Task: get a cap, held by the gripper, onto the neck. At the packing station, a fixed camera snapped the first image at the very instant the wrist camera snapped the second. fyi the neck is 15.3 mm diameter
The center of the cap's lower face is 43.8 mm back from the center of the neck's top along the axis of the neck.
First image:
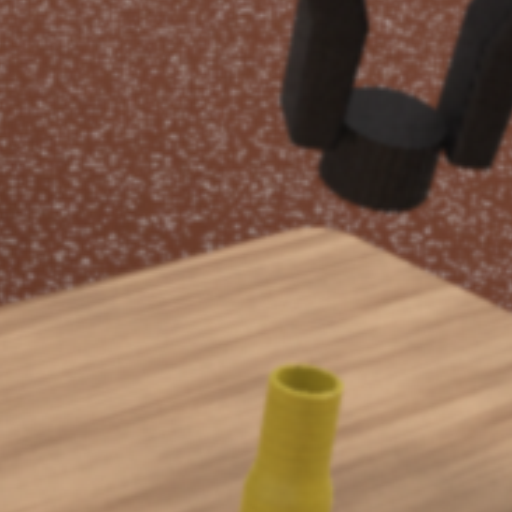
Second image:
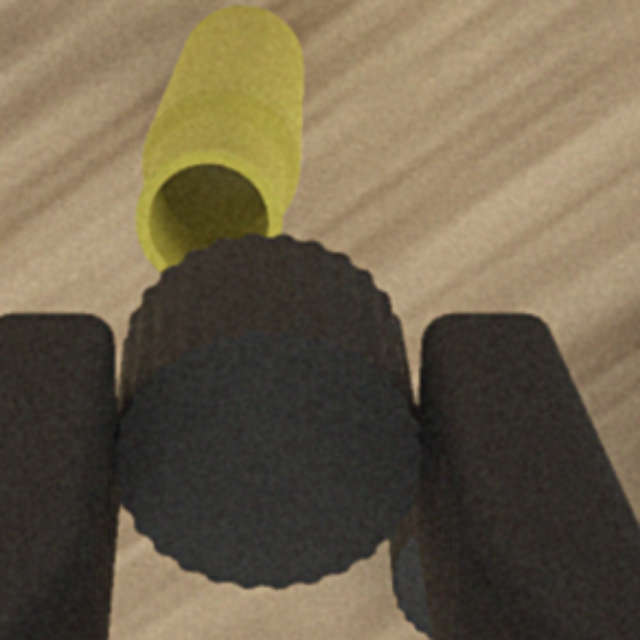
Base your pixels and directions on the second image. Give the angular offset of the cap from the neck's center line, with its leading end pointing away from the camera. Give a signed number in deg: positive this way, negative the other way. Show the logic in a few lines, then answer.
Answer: If it were straight, the cap would be seen about 19° from end-on
It's seen about 31° from end-on
Its rear end leans 31 - 19 = 12° farther from the camera, so its leading end points closer to the camera
Final answer: -12
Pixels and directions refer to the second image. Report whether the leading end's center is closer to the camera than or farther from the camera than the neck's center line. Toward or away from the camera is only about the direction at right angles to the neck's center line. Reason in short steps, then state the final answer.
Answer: The second image: leading end at (264, 359), neck at (208, 222)
The first image: leading end at (373, 180), neck at (306, 379)
Let g be the gap along the axis, d the offset away from the second image's camera, and s the offset to the right in the second image
s ≈ 6.8 mm
In the second image it looks 9.7 mm out along the axis: 0.27 g + 0.96 d - 0.07 s = 9.7
In the first image it looks 40.8 mm out along the axis: 0.91 g - 0.41 d + 0.05 s = 40.8
Solving: g = 43.7 mm, d = -1.7 mm
Final answer: Closer
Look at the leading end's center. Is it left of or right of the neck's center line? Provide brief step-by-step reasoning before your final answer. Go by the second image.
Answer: Leading end at (264, 359), neck at (208, 222)
Gap along the axis ≈ 43.8 mm
Pushed straight on, it lands at (275, 218)
Its miss has a component of 65.7 px right
Scale that way ≈ 9.69 px/mm
Offset = 65.7 / 9.69 = 6.8 mm
Final answer: Right
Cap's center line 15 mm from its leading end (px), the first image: (391, 117)
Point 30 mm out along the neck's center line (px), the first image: (329, 243)
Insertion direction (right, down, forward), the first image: [-0.18, 0.93, 0.31]
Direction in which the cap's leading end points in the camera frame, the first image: [-0.27, 0.84, 0.47]
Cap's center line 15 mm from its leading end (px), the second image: (268, 464)
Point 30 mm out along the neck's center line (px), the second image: (189, 311)
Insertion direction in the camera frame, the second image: [0.05, -0.29, 0.95]
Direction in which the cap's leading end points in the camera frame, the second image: [0.00, -0.48, 0.88]
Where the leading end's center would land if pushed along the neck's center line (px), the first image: (339, 380)
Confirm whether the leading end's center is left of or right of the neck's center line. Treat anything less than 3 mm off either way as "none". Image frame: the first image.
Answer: Right
